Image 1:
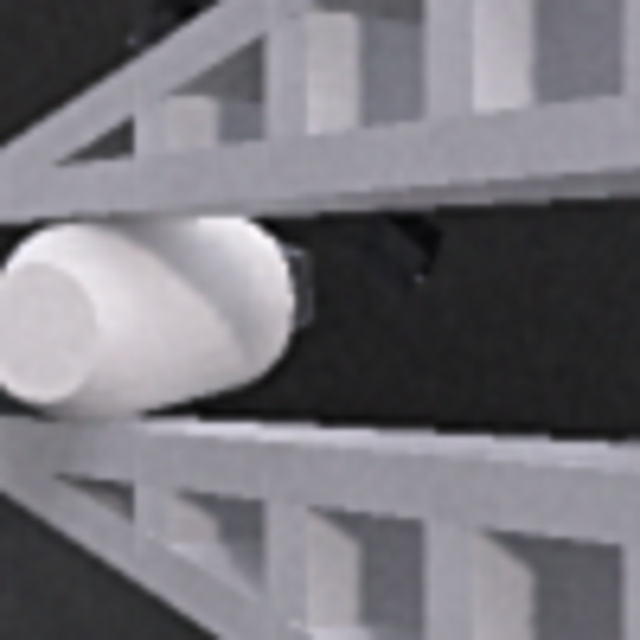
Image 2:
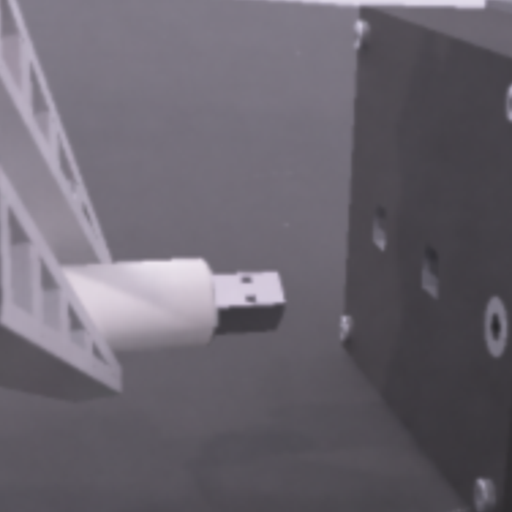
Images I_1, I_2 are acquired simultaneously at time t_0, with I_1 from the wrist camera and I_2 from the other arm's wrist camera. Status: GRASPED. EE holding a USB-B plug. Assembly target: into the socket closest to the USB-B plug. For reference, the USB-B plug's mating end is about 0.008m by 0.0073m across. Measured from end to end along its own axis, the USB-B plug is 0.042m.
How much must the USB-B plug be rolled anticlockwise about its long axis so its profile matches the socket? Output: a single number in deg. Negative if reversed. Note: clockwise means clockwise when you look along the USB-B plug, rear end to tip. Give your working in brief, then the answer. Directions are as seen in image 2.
Across its tip, its midline runs from x=272, y=277 to x=282, y=320
Matched to the socket, that would run from x=269, y=291 to x=284, y=305
So it's rolled about 44° clockwise
=> 44

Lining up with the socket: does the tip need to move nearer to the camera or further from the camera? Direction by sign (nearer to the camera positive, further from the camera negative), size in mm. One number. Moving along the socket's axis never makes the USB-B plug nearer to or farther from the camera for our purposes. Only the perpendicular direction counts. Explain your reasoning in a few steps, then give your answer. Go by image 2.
Image 2: tip at x=277, y=298, socket at x=430, y=270
Image 1: tip at x=271, y=290, socket at x=395, y=245
Let g be the gap along the axis, d the offset away from image 2's camera, and s the offset downward in image 2
s ≈ 4.1 mm
In image 2 it looks 24.9 mm out along the axis: 0.95 g + 0.31 d = 24.9
In image 1 it looks 9.8 mm out along the axis: 0.38 g + 0.86 d + 0.34 s = 9.8
Solving: g = 26.9 mm, d = -2.1 mm
=> -2.1

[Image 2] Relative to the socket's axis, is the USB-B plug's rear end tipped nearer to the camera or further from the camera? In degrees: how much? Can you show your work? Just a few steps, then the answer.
If it were straight, the USB-B plug would be seen about 78° from end-on
It's seen about 72° from end-on
Its rear end leans 78 - 72 = 6° nearer to the camera, so its tip points further from the camera
=> Nearer, 6 deg

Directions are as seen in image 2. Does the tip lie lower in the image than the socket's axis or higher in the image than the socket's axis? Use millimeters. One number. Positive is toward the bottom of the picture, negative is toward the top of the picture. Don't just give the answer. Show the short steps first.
Tip at x=277, y=298, socket at x=430, y=270
Gap along the axis ≈ 26.8 mm
Pushed straight in, it lands at x=434, y=295
Its miss has a component of 24.8 px toward the bottom of the picture
Scale that way ≈ 5.99 px/mm
Offset = 24.8 / 5.99 = 4.1 mm
=> 4.1
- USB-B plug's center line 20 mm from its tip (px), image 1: x=175, y=307
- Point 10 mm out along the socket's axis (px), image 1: x=353, y=241
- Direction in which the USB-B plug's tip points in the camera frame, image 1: [0.48, -0.08, 0.87]
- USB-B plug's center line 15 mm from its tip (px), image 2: x=187, y=303
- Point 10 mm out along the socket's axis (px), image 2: x=373, y=271
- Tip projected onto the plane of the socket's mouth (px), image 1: x=395, y=293
